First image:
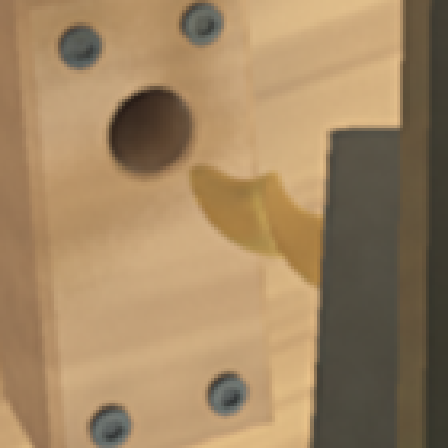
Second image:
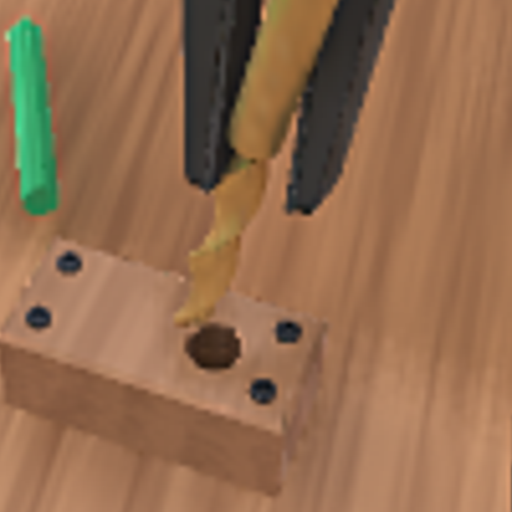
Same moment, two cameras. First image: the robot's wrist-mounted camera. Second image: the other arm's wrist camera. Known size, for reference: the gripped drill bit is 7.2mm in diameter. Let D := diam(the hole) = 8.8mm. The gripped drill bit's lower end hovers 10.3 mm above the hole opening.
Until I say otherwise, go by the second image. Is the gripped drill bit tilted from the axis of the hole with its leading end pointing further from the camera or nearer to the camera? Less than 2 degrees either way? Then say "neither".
Further
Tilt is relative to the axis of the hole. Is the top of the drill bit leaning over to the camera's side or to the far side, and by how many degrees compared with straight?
To the camera's side, 4 degrees.
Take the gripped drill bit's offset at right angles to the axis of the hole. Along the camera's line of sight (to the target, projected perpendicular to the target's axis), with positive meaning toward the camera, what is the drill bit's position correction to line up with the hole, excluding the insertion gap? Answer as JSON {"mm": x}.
{"mm": -1.8}
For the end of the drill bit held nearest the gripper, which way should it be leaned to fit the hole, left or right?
left
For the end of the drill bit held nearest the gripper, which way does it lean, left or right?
right
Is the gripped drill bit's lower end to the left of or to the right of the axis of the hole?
Left
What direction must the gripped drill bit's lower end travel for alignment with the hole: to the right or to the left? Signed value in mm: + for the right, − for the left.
3.5
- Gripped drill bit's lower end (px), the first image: [219, 189]
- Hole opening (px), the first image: [152, 132]
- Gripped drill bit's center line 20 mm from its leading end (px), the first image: [305, 231]
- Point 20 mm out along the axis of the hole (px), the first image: [227, 206]
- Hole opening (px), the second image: [214, 345]
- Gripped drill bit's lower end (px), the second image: [193, 315]
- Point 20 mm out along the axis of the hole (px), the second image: [219, 268]
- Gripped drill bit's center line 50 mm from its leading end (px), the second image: [268, 100]
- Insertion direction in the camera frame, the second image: [0.04, 0.60, 0.80]
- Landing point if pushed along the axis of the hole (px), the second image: [192, 354]
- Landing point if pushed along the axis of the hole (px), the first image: [181, 153]
